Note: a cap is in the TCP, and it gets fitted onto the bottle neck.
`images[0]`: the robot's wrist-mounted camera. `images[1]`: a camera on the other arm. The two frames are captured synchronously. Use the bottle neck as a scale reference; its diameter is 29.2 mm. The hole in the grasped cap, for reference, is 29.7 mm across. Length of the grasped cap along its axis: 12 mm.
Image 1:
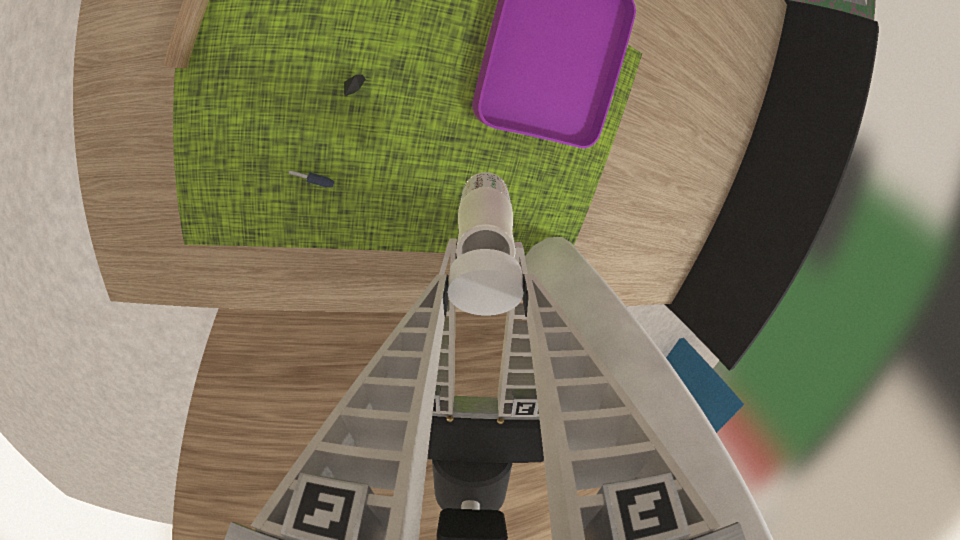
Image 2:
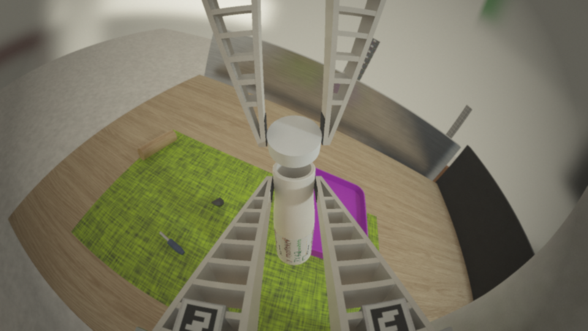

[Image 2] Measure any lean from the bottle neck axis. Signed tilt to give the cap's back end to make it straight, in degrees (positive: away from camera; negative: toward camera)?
+20.7°

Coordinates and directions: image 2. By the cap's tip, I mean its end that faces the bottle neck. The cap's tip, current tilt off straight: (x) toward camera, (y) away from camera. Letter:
y

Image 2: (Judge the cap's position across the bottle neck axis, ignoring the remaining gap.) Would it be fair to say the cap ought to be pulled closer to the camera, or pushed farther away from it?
pushed

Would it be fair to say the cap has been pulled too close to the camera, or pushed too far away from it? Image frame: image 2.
pulled

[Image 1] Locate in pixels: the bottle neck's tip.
(485, 252)

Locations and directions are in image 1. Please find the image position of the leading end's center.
(485, 273)

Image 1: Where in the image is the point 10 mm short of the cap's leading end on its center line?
(485, 291)

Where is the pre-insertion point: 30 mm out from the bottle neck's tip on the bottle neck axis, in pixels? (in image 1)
(485, 284)

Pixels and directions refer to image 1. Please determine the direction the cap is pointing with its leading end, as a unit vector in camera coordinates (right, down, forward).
[0.02, -0.76, 0.65]

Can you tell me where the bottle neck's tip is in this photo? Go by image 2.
(294, 167)

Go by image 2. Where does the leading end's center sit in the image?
(294, 146)

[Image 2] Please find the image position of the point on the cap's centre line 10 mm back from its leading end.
(294, 135)

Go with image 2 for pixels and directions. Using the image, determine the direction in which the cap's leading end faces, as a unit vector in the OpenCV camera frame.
[-0.01, 0.56, 0.83]

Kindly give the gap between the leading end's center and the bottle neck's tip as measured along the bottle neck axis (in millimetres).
17.3 mm

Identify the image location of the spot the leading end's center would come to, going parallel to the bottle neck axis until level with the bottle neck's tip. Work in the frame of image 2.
(294, 169)

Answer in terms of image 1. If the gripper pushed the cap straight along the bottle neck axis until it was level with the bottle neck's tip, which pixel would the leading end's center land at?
(485, 256)
